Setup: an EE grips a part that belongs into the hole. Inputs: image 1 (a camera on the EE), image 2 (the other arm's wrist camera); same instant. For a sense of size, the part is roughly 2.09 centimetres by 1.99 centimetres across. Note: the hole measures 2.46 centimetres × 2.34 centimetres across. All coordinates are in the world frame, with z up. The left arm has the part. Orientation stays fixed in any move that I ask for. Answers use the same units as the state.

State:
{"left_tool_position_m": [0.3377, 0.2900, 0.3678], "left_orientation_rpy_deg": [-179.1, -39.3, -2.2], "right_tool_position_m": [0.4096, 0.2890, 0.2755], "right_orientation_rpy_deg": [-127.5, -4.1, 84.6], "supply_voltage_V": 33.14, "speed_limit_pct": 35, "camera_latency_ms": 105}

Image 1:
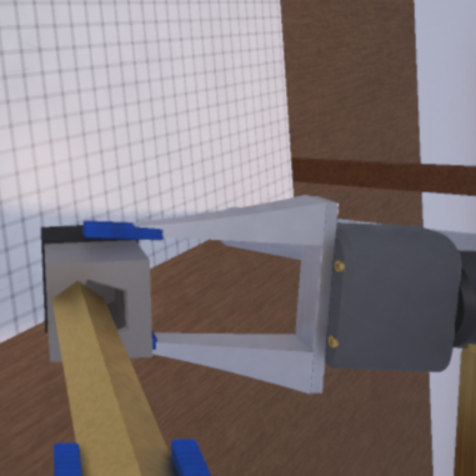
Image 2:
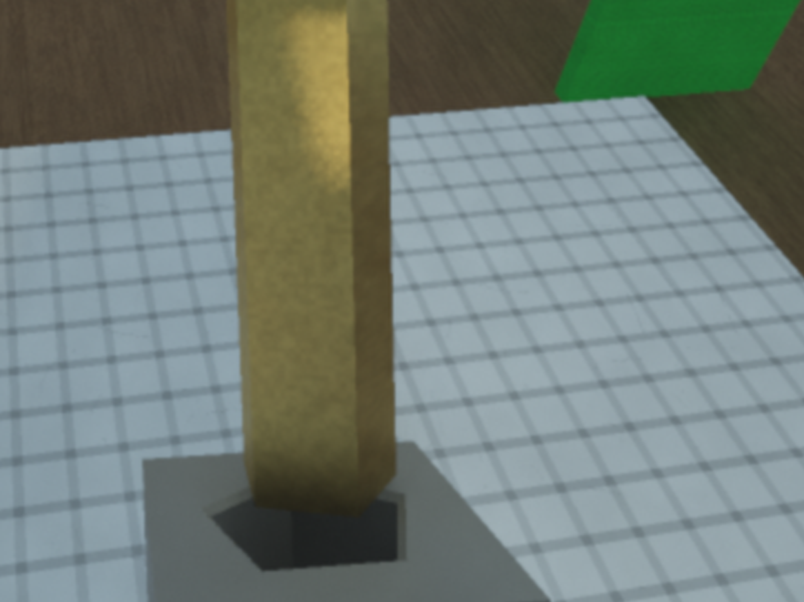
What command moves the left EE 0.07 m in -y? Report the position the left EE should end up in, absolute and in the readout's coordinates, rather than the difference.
[0.3377, 0.2200, 0.3678]
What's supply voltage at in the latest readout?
33.14 V
